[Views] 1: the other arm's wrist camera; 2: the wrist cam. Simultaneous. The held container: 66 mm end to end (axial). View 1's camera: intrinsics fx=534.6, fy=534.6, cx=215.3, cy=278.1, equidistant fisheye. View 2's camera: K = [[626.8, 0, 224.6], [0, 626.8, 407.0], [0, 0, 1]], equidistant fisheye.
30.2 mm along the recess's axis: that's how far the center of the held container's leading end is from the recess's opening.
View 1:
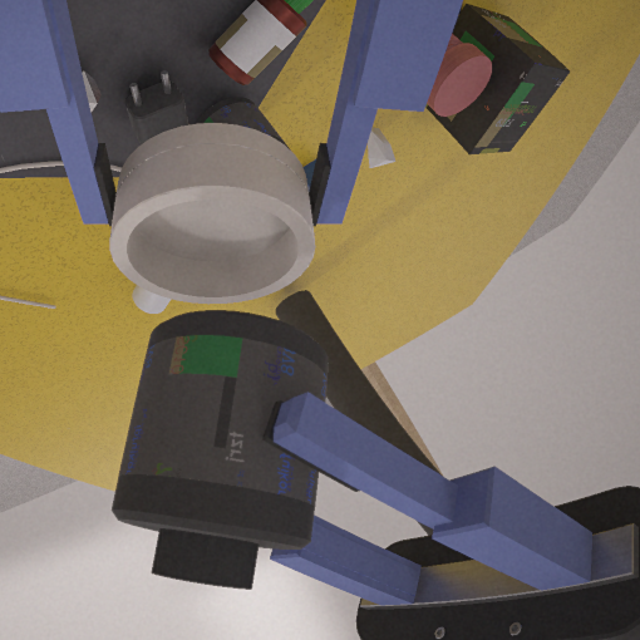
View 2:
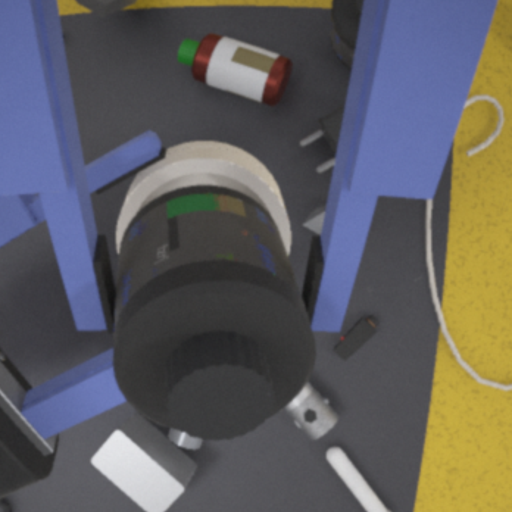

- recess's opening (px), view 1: (212, 254)
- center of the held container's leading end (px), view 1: (239, 349)
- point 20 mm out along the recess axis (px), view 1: (212, 312)
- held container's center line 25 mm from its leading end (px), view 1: (226, 433)
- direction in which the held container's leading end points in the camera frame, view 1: [0.16, -0.85, 0.51]
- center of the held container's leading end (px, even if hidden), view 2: (200, 255)
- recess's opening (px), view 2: (203, 242)
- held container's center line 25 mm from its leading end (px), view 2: (207, 301)
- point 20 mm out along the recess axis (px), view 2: (202, 265)
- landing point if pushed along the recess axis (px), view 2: (202, 220)
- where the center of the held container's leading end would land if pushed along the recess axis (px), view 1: (237, 261)
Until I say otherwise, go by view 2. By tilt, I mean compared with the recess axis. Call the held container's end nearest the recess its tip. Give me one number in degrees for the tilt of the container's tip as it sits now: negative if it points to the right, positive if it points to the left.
+5°
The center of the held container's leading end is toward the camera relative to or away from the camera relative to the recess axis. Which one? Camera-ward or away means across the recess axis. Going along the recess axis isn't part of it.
toward
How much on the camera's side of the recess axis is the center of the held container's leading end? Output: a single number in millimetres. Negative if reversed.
8.5
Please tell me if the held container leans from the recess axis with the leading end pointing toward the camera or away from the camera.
toward
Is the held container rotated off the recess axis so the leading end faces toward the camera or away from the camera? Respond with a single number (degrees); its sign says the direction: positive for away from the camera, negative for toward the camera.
-8
